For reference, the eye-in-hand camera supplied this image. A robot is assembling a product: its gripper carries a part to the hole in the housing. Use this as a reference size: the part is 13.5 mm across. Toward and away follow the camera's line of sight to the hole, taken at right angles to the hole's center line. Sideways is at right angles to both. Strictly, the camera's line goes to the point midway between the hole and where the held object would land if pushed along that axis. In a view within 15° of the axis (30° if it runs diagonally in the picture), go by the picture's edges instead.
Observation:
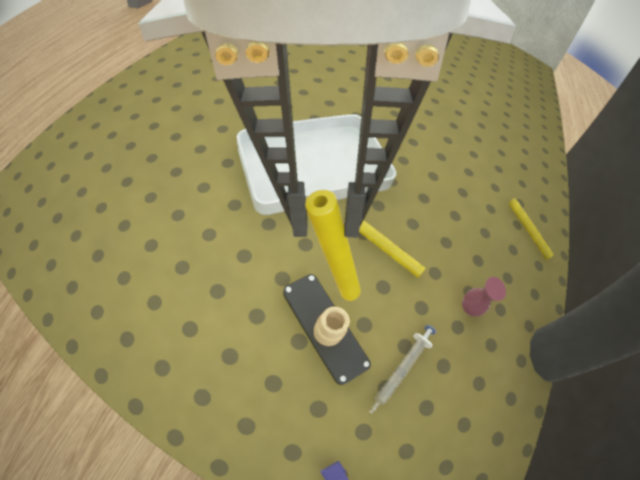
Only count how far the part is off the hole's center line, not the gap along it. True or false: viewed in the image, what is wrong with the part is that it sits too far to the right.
False
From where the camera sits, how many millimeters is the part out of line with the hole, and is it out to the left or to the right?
1.6 mm, to the left
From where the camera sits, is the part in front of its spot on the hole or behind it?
behind
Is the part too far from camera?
Yes
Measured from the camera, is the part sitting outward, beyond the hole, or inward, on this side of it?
Outward
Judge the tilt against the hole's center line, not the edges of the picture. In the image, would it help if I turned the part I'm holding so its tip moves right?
No
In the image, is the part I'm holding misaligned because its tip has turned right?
Yes
